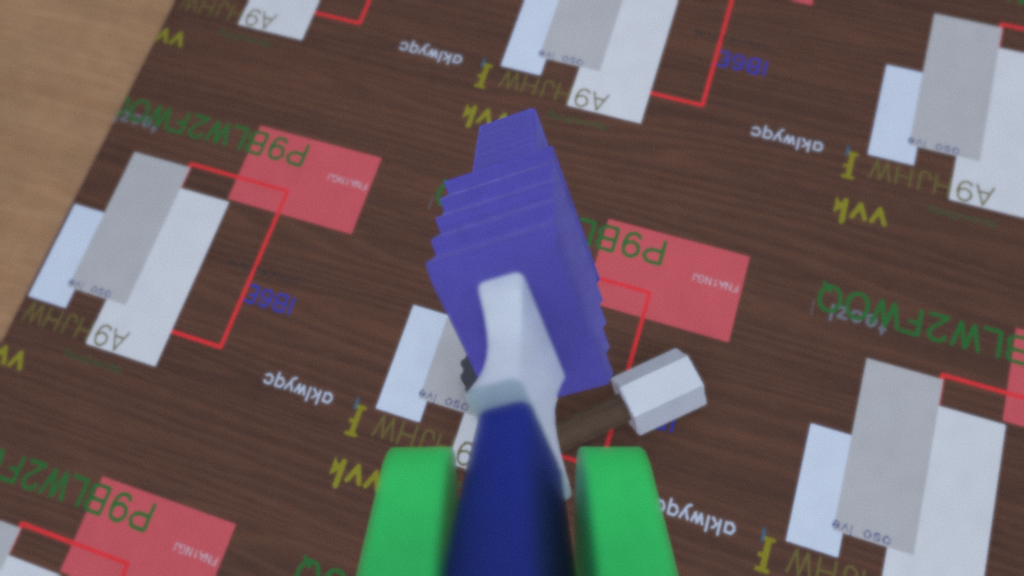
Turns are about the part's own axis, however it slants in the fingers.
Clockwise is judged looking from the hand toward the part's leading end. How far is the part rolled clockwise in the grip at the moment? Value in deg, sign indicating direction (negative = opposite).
-19.4

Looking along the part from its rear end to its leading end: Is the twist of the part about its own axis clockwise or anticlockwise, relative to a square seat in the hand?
Anticlockwise

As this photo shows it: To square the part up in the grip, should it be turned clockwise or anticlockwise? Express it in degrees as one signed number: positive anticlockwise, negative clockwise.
-19.4
